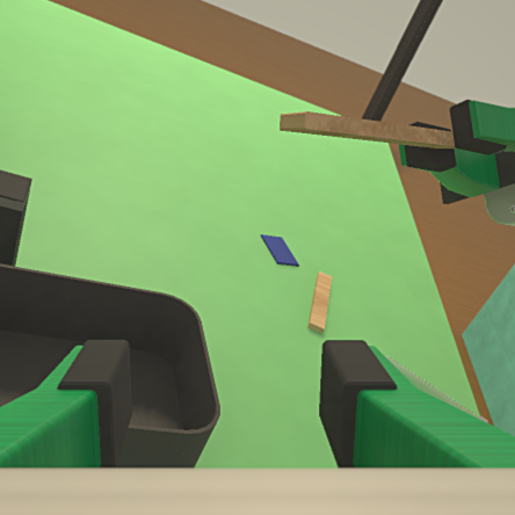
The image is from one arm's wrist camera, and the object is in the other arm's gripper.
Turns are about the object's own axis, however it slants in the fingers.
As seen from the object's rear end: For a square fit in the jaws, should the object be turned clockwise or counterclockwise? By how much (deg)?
clockwise, 18°
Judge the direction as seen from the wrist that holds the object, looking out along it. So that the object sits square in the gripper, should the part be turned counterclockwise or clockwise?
clockwise
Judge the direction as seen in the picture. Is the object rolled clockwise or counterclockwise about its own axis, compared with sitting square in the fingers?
clockwise
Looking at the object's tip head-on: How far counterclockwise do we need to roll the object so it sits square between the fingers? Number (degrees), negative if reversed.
18
